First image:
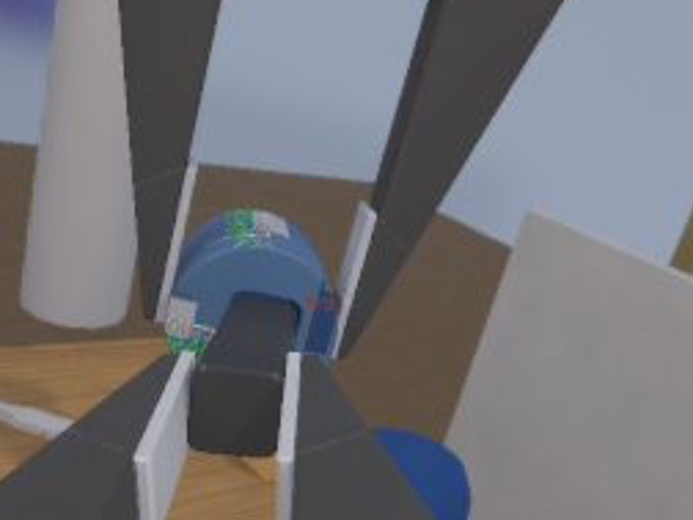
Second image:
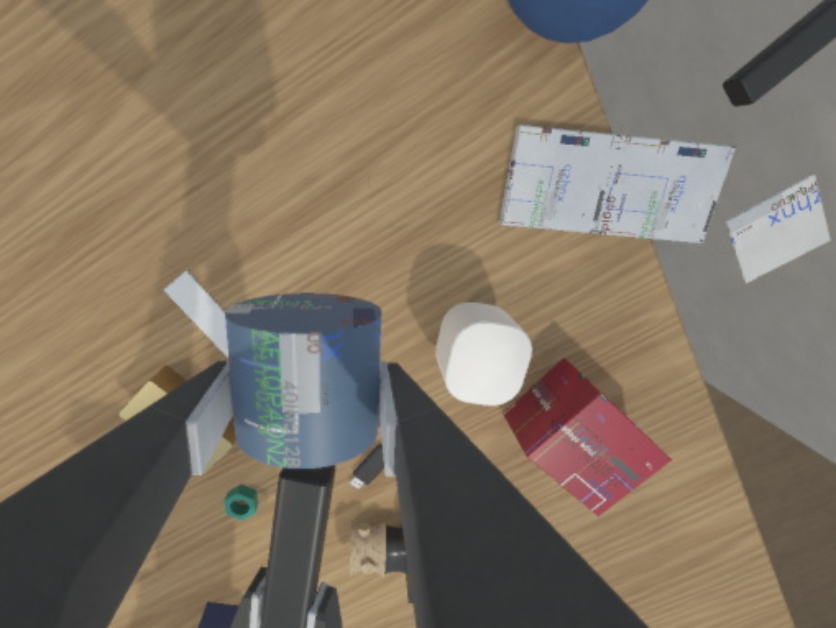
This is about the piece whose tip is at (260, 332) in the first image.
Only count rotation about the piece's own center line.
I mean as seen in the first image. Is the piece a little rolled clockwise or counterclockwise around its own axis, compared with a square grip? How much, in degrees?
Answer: 6° clockwise
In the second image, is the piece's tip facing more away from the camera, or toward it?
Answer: toward
